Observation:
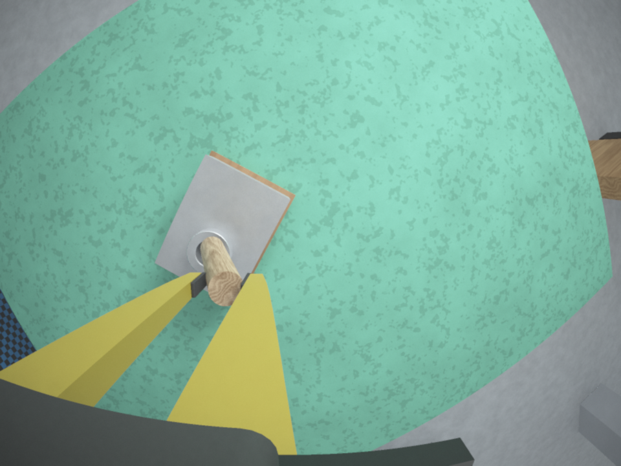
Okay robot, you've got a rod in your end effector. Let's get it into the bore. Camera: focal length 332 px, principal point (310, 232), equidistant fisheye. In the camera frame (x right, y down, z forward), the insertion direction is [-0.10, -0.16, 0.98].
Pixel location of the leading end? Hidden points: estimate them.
(212, 248)
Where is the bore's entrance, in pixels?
(208, 253)
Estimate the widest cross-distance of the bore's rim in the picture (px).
26 px
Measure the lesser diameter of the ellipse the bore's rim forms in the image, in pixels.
25 px
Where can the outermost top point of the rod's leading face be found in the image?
(211, 236)
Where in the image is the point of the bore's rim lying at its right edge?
(220, 253)
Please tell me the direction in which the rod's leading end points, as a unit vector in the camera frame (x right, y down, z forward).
[-0.35, -0.17, 0.92]
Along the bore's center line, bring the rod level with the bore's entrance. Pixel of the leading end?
(215, 244)
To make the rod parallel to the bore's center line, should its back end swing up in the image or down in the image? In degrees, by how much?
Up, 1°
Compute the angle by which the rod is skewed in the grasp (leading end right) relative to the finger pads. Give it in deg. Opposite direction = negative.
-18
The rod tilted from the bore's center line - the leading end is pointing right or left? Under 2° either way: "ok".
Left
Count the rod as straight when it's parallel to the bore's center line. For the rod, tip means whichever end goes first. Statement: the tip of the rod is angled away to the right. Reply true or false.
false
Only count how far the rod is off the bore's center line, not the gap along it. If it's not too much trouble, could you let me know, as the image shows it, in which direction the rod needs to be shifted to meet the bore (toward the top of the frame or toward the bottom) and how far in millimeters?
Toward the bottom of the frame, 6.5 mm
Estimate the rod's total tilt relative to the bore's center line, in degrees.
15°
